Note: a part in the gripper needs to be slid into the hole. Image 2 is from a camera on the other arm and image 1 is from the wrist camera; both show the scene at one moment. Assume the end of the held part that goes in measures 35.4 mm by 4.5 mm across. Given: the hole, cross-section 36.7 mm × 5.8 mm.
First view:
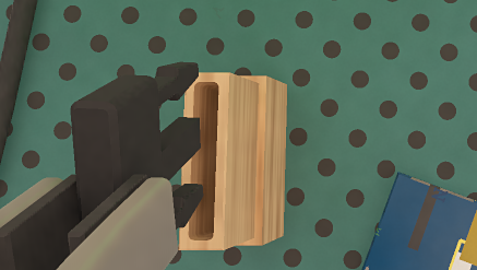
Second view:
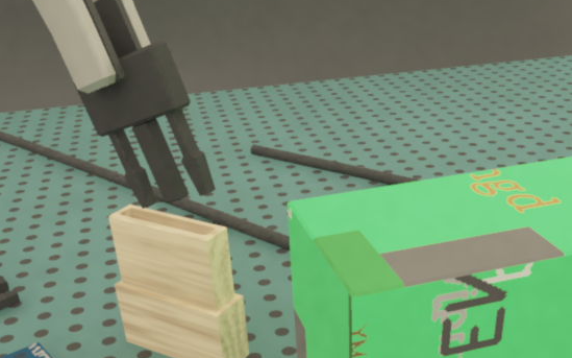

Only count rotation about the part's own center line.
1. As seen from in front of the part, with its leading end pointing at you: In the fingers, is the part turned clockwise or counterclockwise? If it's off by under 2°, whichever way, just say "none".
Counterclockwise
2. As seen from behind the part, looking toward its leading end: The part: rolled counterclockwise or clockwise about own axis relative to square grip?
Clockwise
